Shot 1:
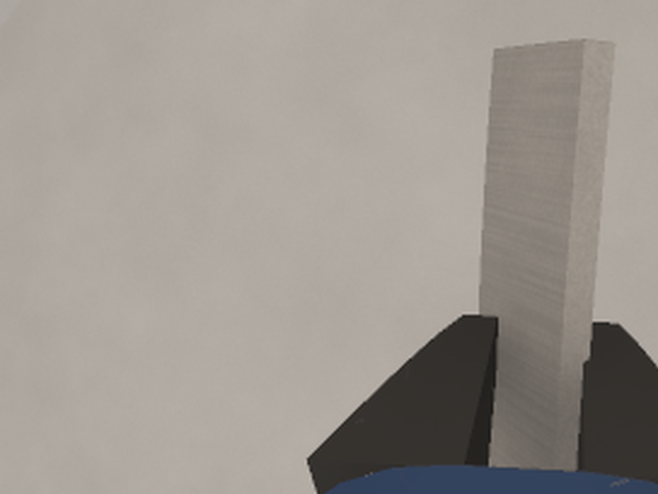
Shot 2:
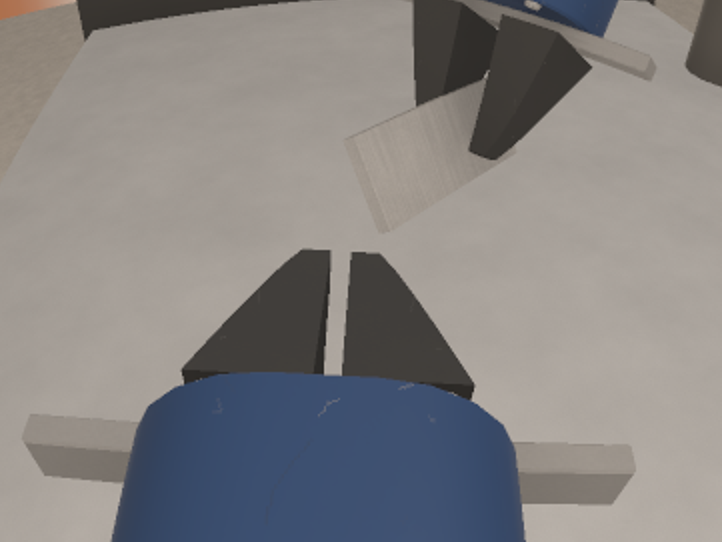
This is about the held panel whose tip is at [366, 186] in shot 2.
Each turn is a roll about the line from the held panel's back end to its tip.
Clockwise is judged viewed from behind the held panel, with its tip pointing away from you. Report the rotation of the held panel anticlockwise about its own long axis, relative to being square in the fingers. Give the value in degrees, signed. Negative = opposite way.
-31
